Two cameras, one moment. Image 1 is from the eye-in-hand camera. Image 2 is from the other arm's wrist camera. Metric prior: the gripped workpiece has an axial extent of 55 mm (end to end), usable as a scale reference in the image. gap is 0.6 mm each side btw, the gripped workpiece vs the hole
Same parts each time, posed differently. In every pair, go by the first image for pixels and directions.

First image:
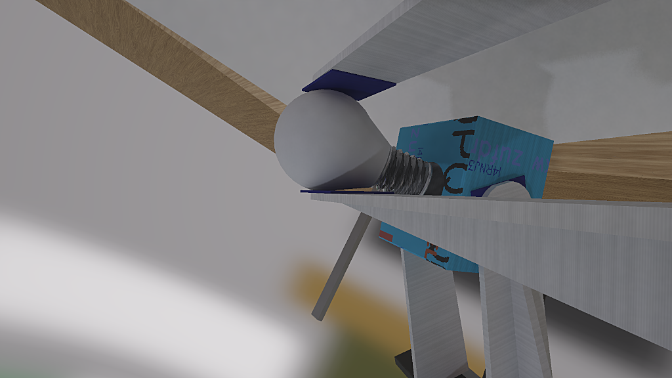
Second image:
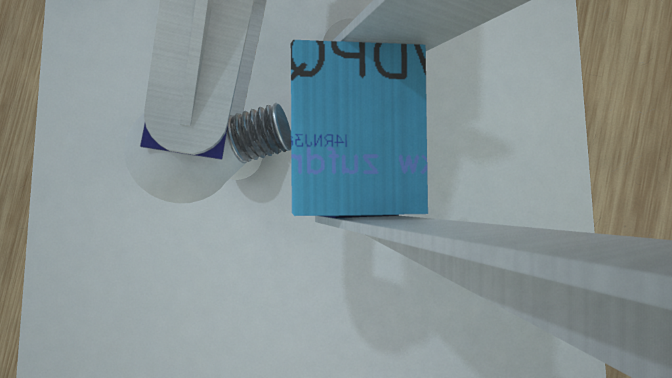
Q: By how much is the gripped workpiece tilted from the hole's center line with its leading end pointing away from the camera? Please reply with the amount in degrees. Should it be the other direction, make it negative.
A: -14
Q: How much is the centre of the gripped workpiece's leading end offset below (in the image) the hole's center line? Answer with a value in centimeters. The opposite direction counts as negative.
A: -0.03
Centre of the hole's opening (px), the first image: (427, 186)
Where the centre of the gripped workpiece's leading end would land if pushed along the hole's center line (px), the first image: (428, 185)

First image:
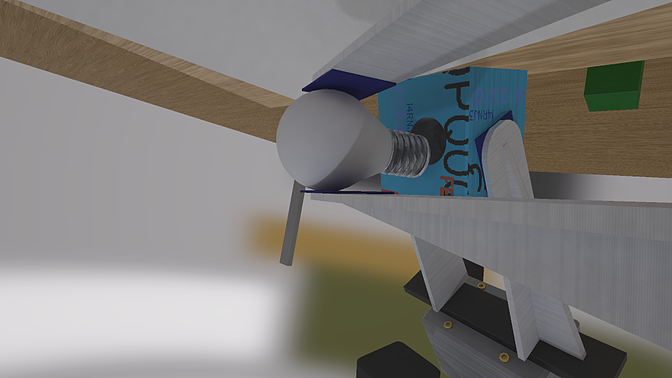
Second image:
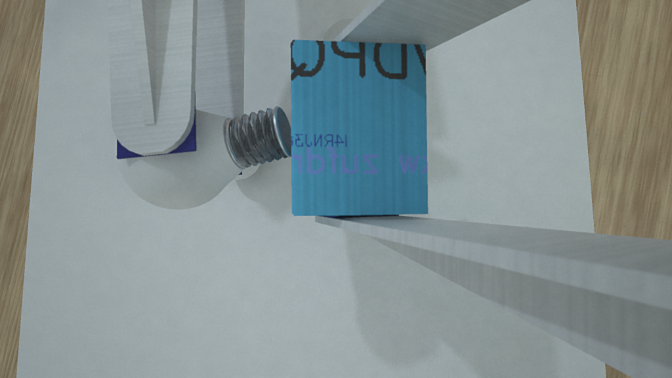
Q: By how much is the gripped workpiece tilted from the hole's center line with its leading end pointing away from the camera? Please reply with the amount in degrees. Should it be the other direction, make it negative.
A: -10
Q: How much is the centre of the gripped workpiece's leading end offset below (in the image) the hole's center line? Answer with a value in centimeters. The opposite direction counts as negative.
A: +0.54
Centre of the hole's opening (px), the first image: (426, 141)
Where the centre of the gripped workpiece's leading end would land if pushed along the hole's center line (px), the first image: (422, 156)

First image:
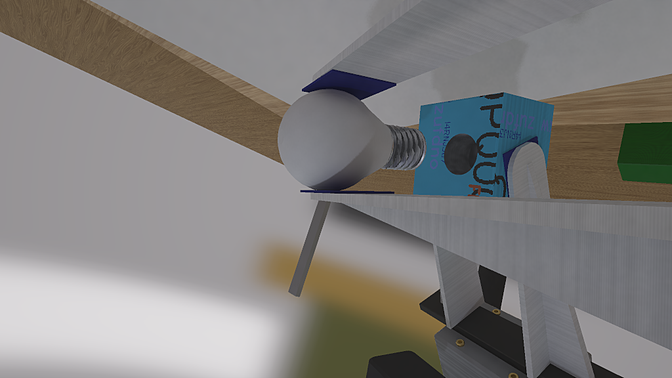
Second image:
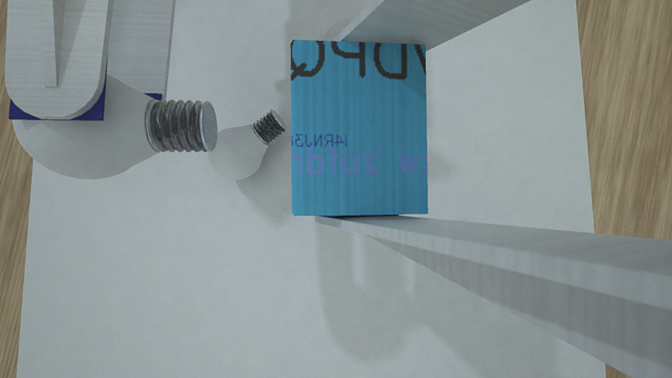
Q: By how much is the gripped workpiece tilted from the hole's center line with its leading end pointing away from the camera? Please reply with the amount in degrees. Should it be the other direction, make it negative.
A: 0
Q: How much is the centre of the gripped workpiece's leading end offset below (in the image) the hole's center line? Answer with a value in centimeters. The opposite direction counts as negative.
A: 0.00
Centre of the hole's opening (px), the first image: (459, 154)
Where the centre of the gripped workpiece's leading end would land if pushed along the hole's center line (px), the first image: (459, 154)
